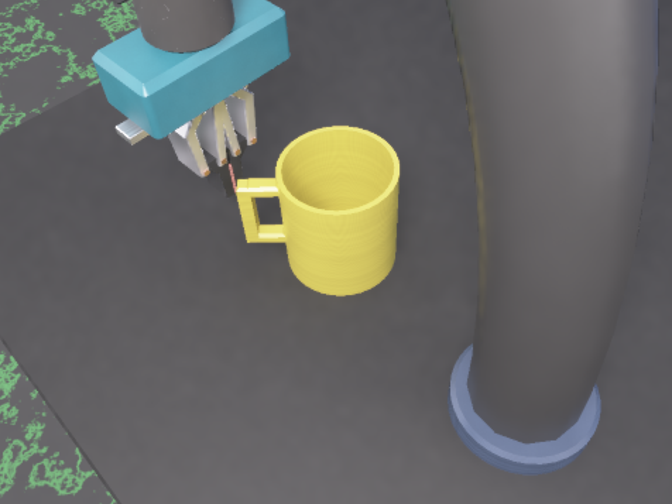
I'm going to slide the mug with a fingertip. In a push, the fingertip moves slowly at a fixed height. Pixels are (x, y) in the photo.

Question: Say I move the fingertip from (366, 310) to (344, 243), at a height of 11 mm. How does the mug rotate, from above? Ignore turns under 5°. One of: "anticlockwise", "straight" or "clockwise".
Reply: anticlockwise
